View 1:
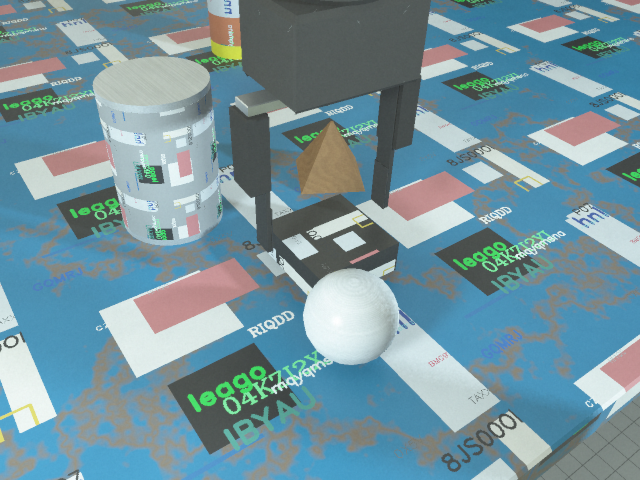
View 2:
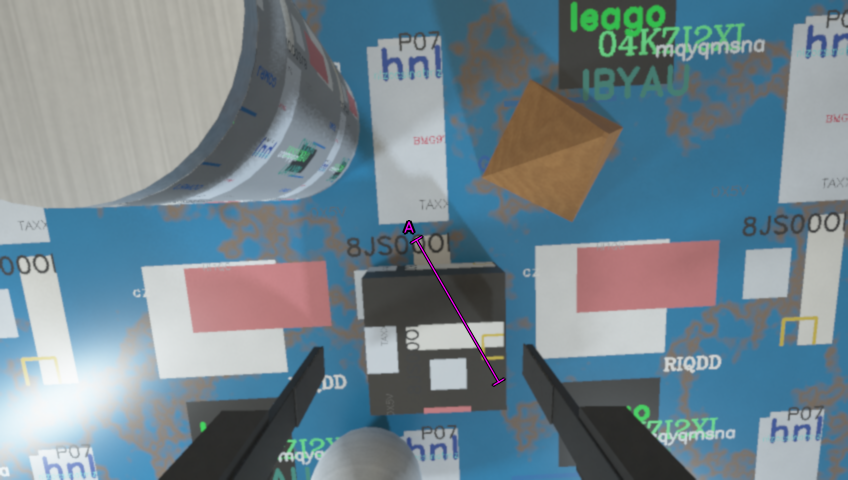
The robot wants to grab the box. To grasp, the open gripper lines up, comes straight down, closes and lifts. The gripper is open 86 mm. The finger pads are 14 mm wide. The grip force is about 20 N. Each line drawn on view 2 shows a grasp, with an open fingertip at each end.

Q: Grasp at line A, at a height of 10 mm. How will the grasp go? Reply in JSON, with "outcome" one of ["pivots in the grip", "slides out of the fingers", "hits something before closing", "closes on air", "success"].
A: {"outcome": "hits something before closing"}
